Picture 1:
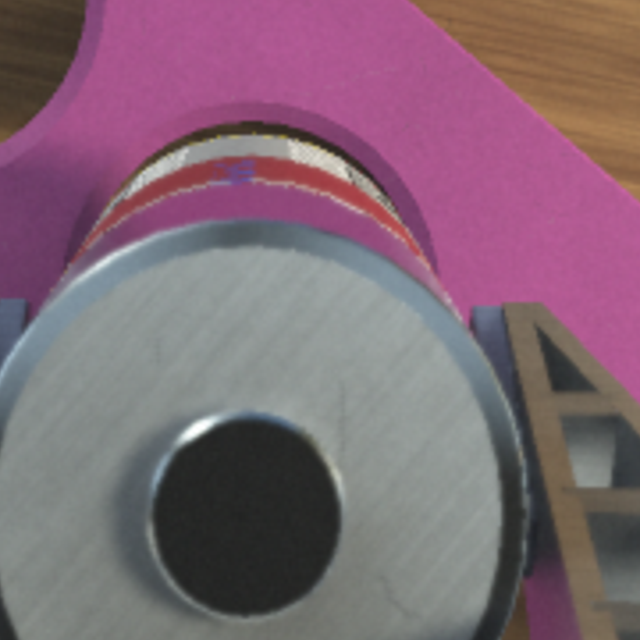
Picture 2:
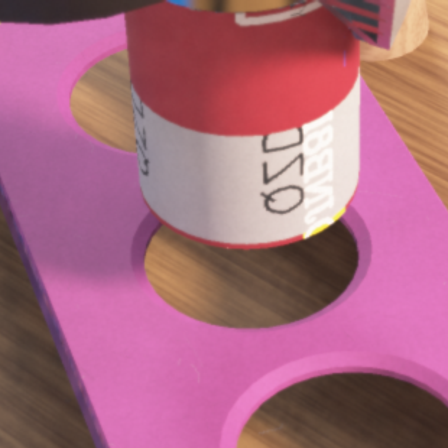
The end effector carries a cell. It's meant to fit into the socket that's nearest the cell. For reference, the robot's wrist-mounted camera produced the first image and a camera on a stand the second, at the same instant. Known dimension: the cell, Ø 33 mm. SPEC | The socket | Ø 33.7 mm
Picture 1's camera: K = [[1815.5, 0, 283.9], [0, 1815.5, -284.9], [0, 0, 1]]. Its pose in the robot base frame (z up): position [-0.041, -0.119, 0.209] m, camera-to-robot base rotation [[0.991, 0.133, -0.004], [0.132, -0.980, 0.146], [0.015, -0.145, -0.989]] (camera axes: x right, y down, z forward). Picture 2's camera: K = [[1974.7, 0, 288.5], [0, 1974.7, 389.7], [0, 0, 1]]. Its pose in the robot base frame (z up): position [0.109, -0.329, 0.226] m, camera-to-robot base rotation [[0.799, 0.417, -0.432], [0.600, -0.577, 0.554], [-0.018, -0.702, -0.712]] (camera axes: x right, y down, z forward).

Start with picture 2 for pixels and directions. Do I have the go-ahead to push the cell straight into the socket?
Yes. It's lined up and straight, so slide it straight in.
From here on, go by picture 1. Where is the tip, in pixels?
(250, 318)
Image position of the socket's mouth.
(250, 295)
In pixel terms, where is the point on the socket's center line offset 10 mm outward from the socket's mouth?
(250, 313)
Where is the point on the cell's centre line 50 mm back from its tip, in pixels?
(247, 461)
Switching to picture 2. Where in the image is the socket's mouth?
(251, 248)
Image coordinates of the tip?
(249, 178)
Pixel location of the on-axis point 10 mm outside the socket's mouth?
(249, 199)
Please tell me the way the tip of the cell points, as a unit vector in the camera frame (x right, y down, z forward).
[0.02, 0.70, 0.71]
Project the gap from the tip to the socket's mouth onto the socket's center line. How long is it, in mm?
13.9 mm
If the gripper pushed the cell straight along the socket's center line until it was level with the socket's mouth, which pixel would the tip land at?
(252, 248)
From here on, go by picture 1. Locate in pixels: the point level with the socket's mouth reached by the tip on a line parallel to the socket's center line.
(250, 292)
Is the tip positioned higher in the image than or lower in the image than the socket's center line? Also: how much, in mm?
Higher, 0.3 mm
